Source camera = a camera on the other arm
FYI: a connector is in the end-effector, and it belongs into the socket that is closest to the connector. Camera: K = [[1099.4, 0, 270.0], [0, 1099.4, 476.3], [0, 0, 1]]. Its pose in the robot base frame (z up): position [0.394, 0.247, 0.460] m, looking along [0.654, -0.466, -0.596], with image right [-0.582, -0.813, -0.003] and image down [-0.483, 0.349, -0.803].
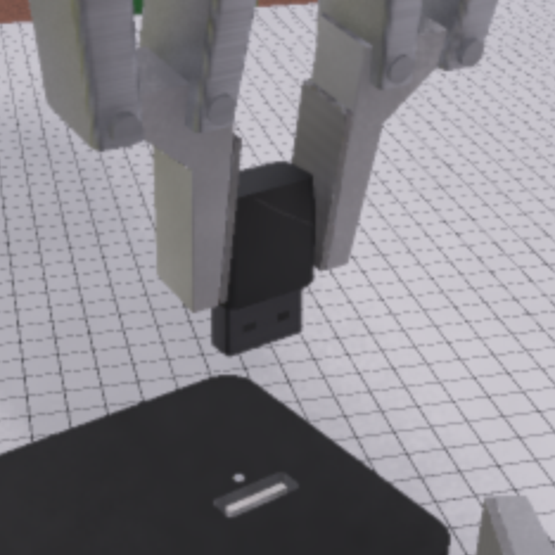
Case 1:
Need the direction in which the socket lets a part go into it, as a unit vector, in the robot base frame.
[0.00, 0.00, -1.00]

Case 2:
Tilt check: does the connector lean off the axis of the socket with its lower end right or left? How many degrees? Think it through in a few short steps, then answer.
Lower end at [257, 338]
30 mm back along its center line: [256, 180]
If it were straight, that would be at [255, 180]
The difference has a component of 1.2 px right
At about 6.01 px/mm, that's 1.2 / 6.01 = 0.2 mm
Its top leans asin(0.2 / 30) = 0° that way
Answer: 0°

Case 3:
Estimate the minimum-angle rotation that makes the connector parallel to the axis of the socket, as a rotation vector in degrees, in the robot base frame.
[0, 0, 0]

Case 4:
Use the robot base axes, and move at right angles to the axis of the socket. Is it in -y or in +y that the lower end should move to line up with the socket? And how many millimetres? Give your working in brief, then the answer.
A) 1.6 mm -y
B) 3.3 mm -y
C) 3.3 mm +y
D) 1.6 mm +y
Move right ≈ -0.5 mm, along [-0.57, -0.82, 0.00]
Move away from the camera ≈ -5.0 mm, along [0.82, -0.57, 0.00]
y: -0.5 × -0.82 + -5.0 × -0.57 = 3.3 mm
Answer: C

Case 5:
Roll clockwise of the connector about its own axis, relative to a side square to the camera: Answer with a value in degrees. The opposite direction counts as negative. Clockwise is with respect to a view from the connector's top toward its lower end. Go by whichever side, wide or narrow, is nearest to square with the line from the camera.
-34

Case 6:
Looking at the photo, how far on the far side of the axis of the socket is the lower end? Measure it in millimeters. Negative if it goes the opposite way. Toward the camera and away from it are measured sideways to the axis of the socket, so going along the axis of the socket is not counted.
+5.0

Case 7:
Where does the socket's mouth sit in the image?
[256, 493]

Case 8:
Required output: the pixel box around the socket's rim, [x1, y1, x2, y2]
[210, 470, 301, 518]

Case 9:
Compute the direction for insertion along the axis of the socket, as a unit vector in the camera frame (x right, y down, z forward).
[0.00, 0.80, 0.60]

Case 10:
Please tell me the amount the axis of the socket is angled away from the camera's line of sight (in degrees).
53°

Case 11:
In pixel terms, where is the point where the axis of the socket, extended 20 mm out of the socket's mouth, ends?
[255, 408]

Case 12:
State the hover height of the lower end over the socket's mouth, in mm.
31.9 mm

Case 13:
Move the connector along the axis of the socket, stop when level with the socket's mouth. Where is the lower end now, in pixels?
[258, 478]
